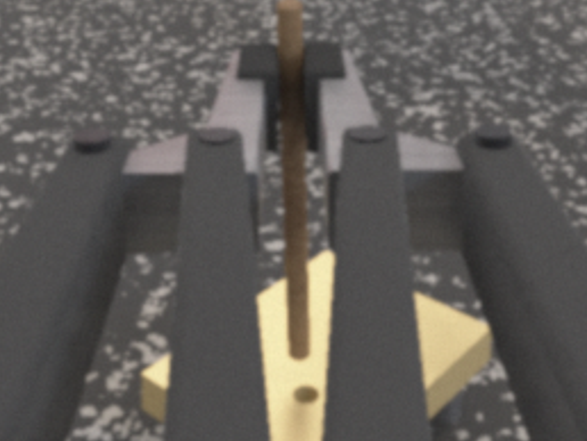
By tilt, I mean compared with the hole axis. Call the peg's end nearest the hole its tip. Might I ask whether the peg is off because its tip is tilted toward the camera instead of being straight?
No

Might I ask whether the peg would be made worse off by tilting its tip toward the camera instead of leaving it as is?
No

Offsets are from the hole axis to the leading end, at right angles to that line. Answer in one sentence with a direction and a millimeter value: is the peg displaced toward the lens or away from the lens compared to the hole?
It is displaced 4 mm away from the lens.

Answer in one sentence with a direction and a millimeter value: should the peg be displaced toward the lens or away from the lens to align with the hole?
It should be displaced 4 mm toward the lens.

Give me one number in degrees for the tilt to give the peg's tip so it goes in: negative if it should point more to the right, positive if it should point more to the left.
+2°

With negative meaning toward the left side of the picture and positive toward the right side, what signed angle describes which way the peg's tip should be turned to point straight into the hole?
-2°

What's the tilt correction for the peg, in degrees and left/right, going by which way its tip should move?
2° left

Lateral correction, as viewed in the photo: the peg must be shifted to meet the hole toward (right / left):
Right
